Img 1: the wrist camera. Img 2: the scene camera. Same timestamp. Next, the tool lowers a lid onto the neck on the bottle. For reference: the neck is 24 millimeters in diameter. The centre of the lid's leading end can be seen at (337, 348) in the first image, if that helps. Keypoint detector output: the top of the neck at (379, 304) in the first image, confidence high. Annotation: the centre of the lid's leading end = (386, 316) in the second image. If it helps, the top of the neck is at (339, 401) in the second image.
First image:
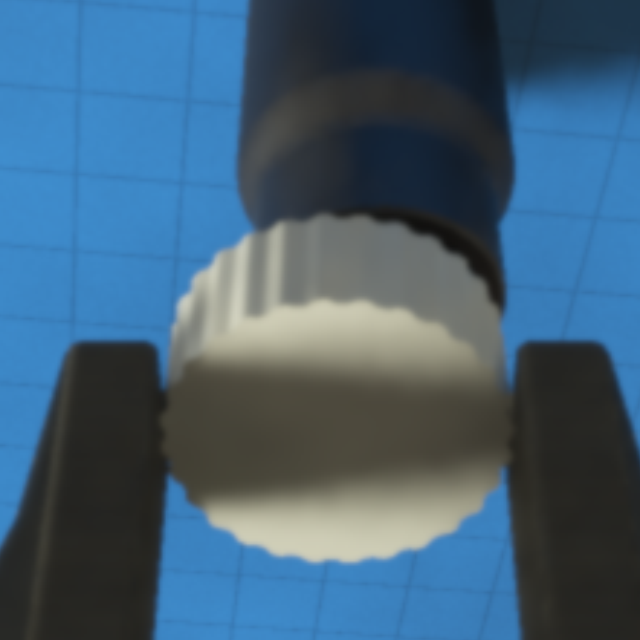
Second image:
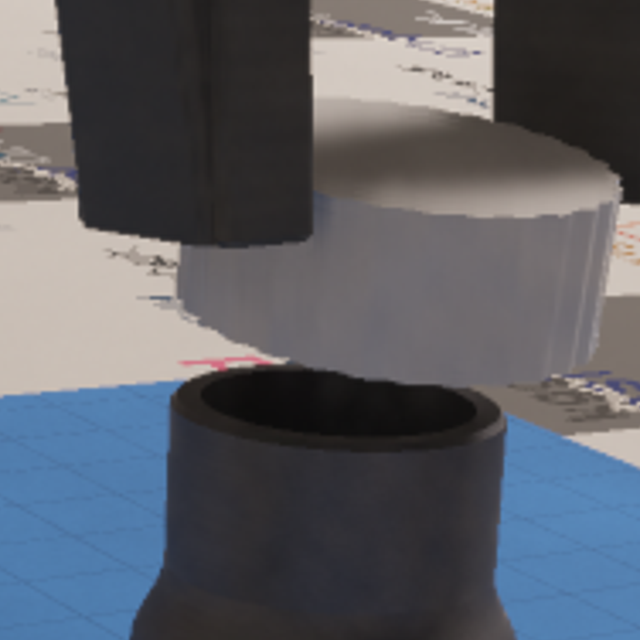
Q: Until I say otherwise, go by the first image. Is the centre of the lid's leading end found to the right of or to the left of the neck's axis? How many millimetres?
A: 3.9 mm left

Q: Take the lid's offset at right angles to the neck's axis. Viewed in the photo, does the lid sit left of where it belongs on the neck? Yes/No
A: Yes

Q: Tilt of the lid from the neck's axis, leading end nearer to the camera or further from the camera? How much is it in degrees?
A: 6 degrees further
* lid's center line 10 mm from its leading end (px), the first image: (337, 425)
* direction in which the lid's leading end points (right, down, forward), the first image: [0.01, -0.52, 0.86]
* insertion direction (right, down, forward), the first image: [0.00, -0.60, 0.80]
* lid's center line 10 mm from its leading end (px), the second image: (405, 177)
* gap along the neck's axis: 5.8 mm
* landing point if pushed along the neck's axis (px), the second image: (381, 395)
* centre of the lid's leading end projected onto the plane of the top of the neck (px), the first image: (337, 303)
